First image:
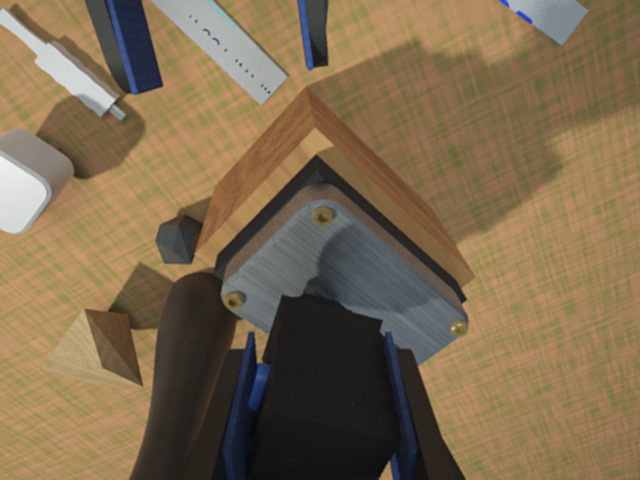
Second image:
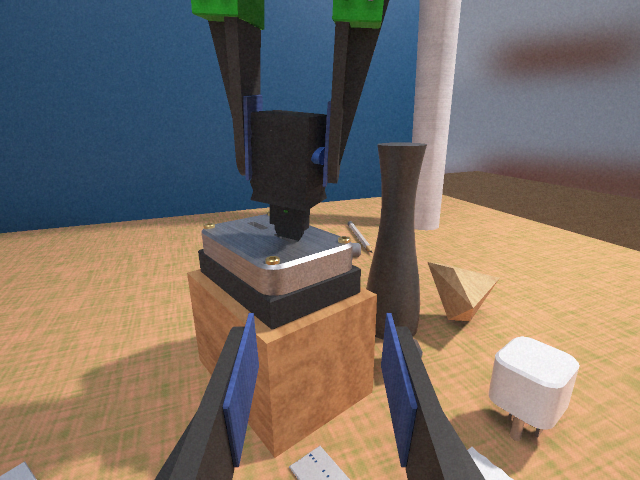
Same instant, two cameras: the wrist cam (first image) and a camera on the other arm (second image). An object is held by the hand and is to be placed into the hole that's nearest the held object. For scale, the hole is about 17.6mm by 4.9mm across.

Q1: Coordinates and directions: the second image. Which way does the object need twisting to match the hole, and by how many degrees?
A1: Clockwise, 27°
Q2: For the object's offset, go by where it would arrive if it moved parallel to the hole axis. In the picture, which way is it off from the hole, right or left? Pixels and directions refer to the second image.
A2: right
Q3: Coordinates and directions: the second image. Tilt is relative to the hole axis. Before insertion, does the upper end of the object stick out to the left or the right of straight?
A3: right
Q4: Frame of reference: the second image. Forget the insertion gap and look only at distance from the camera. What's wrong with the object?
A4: Too close to the camera.
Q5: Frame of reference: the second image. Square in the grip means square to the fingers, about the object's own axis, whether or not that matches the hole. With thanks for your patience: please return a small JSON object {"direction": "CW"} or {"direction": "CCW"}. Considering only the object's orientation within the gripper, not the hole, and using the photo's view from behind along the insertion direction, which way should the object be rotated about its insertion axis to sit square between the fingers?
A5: {"direction": "CCW"}
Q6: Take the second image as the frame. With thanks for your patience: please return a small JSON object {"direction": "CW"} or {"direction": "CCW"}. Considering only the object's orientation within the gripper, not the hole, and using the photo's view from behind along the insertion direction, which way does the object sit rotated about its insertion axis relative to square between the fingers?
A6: {"direction": "CW"}
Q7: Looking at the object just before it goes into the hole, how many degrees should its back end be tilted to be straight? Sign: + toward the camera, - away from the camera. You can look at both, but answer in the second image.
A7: -5°
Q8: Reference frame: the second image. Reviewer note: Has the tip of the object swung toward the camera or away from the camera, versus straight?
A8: The tip has swung 5° away from the camera.
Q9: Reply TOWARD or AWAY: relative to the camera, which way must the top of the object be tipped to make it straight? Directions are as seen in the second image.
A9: AWAY
